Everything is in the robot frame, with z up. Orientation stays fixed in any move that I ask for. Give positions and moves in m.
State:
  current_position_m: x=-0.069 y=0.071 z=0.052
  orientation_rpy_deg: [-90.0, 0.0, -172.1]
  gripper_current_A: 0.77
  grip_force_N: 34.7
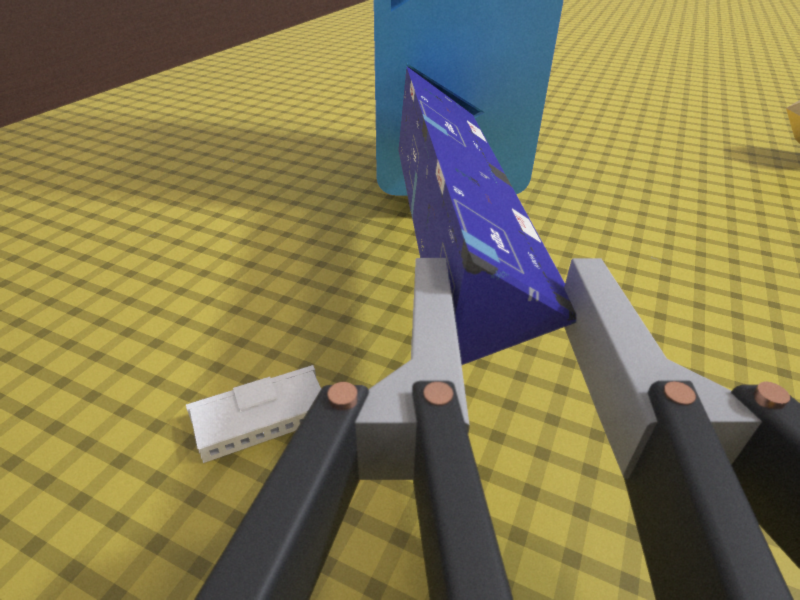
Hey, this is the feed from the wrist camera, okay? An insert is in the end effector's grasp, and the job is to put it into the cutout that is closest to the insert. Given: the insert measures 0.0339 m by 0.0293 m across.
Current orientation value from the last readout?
[-90.0, 0.0, -172.1]
